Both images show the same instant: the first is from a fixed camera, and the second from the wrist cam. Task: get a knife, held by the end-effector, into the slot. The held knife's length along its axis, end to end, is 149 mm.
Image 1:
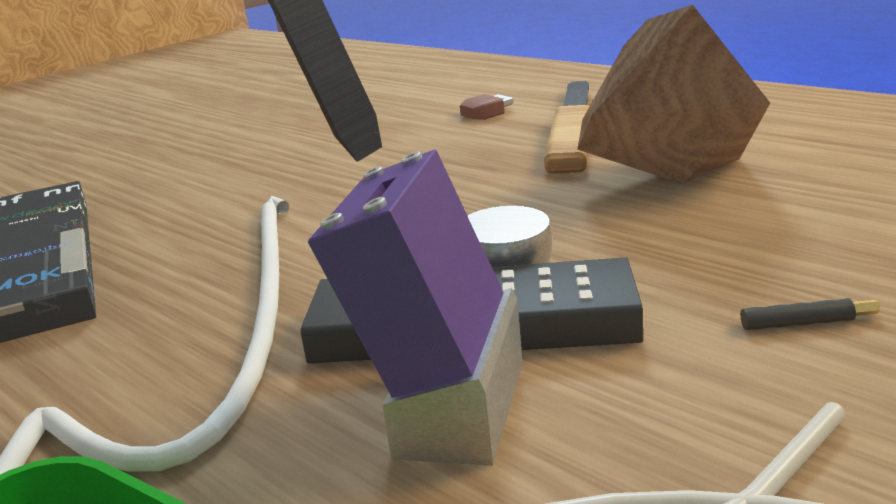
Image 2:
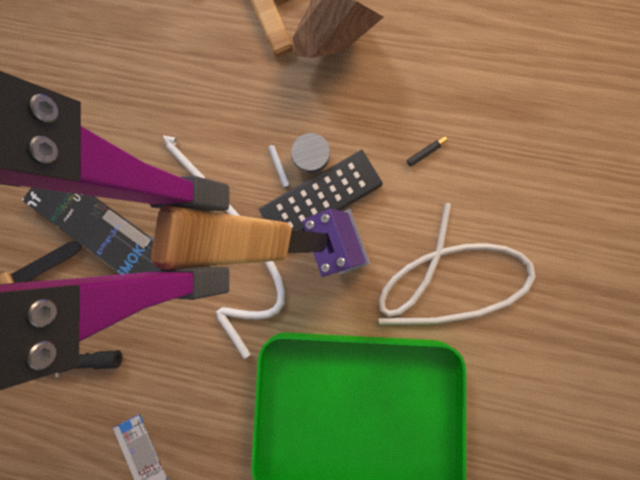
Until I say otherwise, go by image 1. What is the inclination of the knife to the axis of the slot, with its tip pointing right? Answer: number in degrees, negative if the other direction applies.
-1
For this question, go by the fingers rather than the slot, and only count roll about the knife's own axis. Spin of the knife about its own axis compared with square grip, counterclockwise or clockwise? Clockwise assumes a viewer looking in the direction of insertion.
Clockwise
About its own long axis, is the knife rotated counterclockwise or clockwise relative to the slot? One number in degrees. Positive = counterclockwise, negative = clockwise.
-31
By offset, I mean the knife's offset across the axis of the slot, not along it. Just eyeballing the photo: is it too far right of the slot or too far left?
It's too far right.
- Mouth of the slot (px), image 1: (380, 190)
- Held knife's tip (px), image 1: (369, 154)
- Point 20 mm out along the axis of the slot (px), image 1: (345, 119)
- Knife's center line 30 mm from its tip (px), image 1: (315, 42)
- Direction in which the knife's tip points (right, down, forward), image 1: [0.41, 0.87, 0.28]
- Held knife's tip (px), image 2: (325, 242)
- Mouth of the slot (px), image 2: (328, 243)
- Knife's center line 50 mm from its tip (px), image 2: (295, 241)
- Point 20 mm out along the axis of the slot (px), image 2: (318, 243)
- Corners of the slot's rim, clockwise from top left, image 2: (322, 234), (327, 232), (334, 252), (329, 254)
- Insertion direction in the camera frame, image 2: [0.35, -0.01, 0.94]
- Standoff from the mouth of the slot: 10 mm
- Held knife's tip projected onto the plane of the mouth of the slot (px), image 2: (330, 242)
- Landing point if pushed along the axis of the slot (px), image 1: (386, 188)
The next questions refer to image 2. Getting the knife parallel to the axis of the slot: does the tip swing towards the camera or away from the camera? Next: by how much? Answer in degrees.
0 degrees
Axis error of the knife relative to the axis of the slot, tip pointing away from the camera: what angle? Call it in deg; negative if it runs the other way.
0
